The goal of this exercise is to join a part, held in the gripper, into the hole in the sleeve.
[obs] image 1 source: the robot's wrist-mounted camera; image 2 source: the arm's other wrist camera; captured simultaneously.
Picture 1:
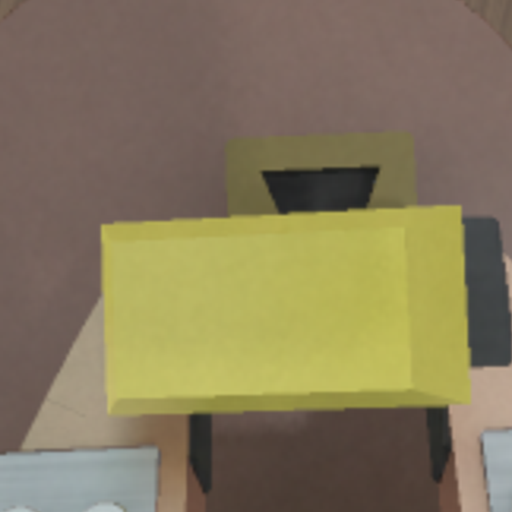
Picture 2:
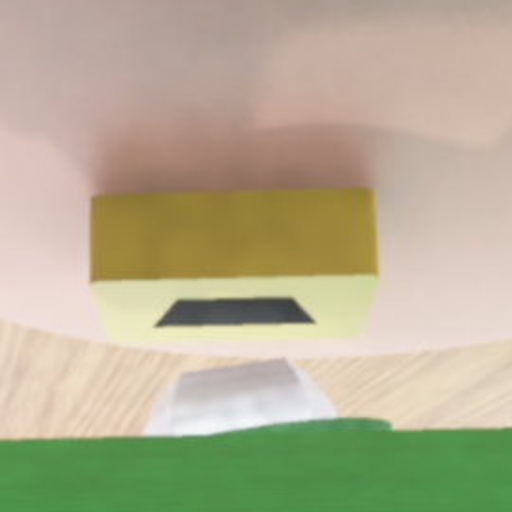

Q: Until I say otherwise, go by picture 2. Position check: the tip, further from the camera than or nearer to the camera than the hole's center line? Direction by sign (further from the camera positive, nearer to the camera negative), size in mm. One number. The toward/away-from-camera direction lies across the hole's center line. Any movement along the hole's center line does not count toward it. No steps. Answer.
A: -16

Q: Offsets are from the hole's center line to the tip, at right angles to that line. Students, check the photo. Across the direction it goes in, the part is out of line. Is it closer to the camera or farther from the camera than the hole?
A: Closer

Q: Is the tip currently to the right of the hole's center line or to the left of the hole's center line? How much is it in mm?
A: 0 mm
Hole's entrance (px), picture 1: [321, 196]
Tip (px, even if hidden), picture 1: [330, 307]
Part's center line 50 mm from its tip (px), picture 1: [262, 313]
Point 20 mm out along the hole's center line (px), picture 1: [323, 181]
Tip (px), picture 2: [232, 375]
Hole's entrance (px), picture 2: [234, 312]
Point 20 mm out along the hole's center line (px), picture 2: [239, 499]
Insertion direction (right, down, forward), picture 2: [-0.02, -0.98, 0.18]
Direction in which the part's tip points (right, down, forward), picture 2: [-0.16, -0.97, 0.17]
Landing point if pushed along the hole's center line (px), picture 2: [229, 247]
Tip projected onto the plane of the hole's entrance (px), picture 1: [329, 306]

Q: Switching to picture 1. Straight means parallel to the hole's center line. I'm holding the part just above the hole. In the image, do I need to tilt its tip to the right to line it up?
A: No

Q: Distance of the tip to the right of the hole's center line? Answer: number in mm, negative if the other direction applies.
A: +1

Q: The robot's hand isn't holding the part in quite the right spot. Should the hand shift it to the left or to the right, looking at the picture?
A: It should shift it to the left.
